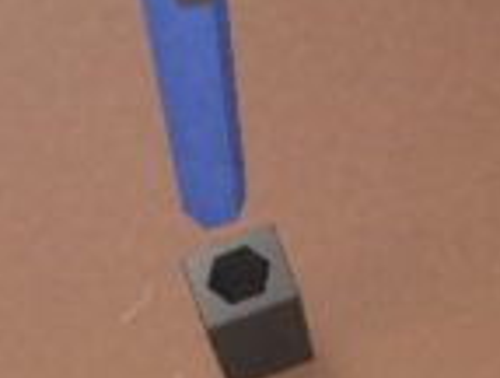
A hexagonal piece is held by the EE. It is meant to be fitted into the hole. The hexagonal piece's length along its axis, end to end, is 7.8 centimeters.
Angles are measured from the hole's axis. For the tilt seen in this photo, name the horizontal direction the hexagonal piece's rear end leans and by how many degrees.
Right, 6°
